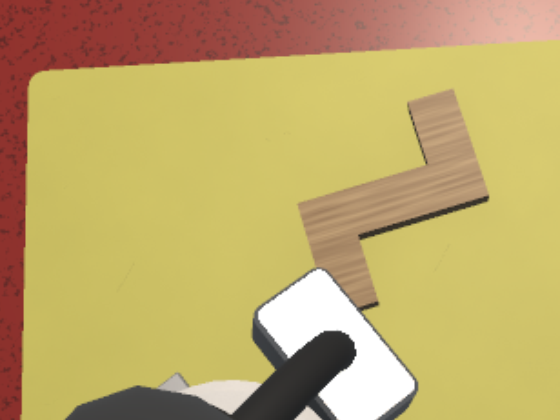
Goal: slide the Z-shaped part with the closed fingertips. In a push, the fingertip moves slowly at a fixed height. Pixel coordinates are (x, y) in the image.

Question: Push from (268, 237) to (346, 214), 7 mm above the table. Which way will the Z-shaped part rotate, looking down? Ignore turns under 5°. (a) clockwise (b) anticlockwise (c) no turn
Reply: c
